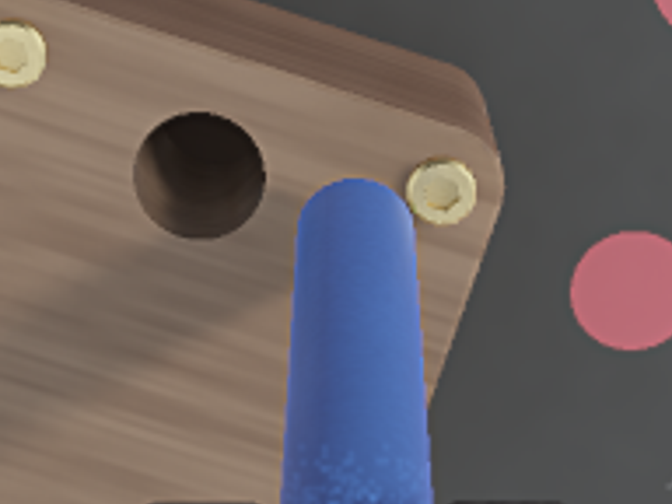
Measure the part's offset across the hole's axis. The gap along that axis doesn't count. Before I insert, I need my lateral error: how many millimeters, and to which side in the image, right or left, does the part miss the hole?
13.8 mm, right
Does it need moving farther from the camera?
No.
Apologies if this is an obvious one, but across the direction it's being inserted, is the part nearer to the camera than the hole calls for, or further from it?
further
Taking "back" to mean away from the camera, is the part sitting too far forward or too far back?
too far back
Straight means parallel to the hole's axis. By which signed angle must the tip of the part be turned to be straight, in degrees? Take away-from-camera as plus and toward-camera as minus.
+7°
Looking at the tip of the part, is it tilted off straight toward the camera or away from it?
Toward
